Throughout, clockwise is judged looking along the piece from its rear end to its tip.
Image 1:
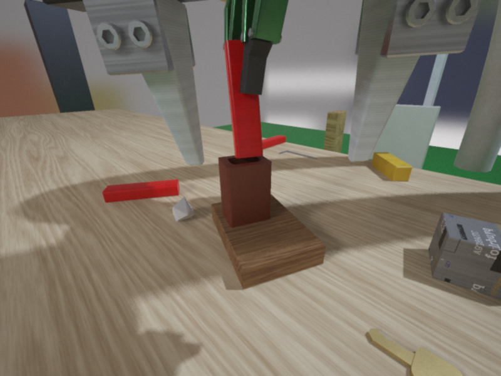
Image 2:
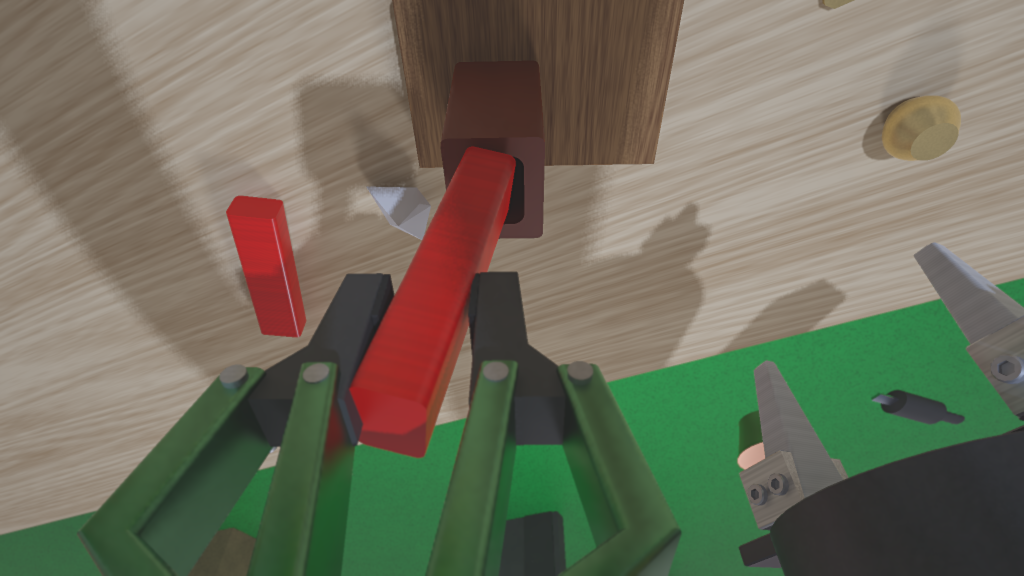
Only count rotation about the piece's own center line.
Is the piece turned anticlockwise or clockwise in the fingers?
Clockwise

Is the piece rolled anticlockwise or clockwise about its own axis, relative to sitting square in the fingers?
Clockwise

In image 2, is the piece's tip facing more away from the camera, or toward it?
Away
